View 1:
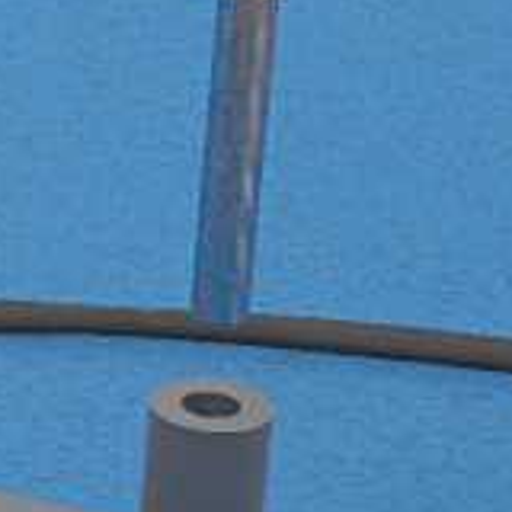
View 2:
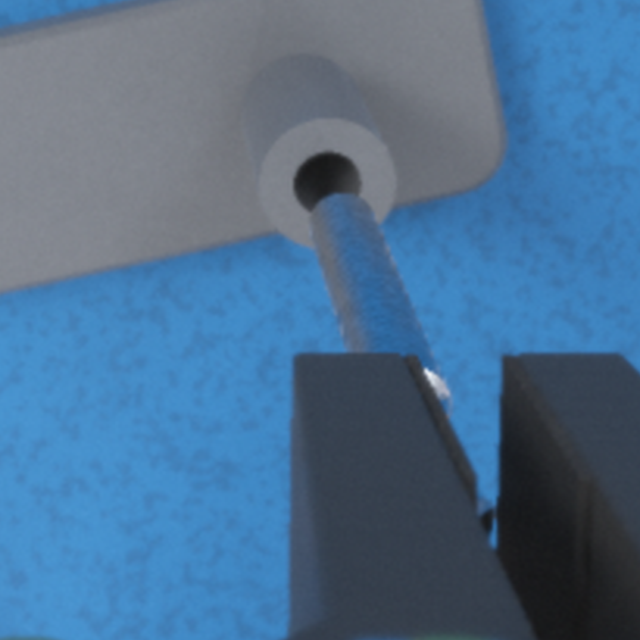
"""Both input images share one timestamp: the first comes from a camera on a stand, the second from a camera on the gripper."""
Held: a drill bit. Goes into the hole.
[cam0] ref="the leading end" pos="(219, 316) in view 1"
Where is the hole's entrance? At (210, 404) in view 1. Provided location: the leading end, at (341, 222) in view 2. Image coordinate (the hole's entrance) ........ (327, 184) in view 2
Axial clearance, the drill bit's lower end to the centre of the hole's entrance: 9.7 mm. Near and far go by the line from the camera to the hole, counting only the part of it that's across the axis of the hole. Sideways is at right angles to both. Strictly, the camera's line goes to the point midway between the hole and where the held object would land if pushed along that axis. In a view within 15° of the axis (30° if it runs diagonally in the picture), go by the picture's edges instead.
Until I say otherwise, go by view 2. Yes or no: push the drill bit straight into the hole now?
Yes. It's lined up and straight, so push it straight in.
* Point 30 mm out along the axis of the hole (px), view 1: (236, 124)
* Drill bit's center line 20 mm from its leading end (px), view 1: (236, 127)
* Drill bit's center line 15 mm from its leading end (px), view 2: (366, 291)
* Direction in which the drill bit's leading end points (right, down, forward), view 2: [0.00, -0.22, 0.98]
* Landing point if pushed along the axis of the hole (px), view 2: (327, 184)
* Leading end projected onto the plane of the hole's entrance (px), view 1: (210, 405)
